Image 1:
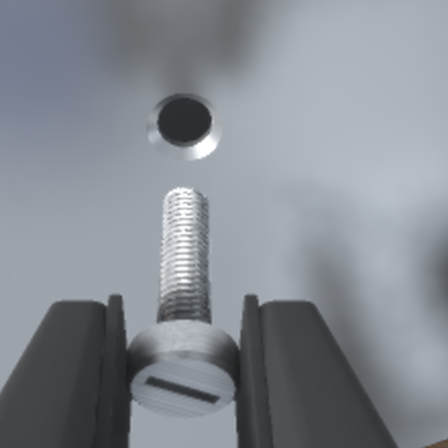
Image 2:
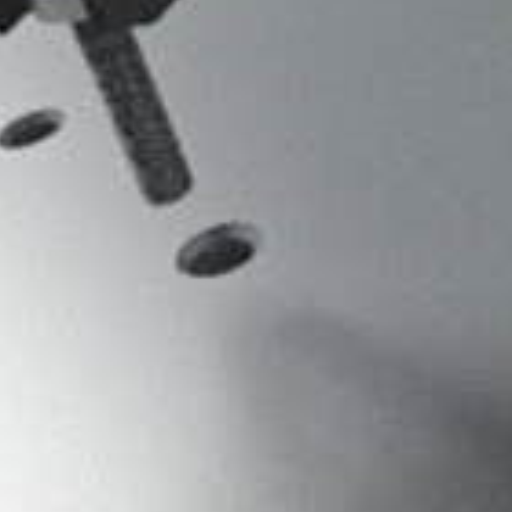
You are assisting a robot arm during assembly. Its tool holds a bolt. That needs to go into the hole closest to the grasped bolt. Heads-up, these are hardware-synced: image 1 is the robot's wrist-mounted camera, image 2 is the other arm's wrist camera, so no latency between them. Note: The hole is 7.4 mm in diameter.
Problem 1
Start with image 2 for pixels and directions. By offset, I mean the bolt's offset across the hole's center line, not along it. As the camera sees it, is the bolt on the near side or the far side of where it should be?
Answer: the near side
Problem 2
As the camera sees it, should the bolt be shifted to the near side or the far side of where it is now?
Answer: the far side
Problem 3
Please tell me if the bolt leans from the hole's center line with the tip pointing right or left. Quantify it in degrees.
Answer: right, 1°
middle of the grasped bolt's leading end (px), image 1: (186, 204)
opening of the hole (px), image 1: (184, 128)
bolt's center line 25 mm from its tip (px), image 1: (183, 362)
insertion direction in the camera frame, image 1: [0.00, -0.75, 0.66]
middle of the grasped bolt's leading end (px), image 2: (169, 192)
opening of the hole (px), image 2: (218, 249)
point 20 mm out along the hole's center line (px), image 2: (160, 93)
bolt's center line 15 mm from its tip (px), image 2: (119, 71)
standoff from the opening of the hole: 10.6 mm
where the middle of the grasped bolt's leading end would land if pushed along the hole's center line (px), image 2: (200, 273)
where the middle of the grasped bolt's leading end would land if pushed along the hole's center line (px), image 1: (185, 155)
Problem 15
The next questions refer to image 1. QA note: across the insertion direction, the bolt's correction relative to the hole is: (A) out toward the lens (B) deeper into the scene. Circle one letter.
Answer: A
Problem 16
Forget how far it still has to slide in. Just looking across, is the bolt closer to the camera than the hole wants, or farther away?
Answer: farther away
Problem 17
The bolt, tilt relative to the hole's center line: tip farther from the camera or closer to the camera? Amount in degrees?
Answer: closer, 1°
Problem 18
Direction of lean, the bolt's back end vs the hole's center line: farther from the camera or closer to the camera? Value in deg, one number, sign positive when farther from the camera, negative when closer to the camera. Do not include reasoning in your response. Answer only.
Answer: 1
